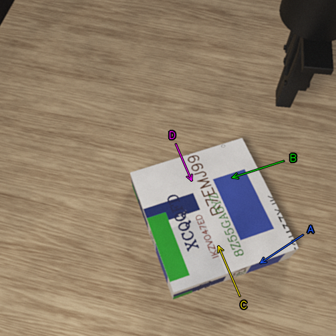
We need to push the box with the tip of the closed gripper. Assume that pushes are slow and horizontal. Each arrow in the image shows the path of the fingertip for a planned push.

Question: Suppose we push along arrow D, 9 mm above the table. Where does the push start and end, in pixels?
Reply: From [175, 144] to [191, 180]

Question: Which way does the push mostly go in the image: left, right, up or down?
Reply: down

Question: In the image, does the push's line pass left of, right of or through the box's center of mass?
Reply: Through it

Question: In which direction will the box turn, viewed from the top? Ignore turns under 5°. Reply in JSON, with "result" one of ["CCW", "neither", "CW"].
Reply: {"result": "neither"}
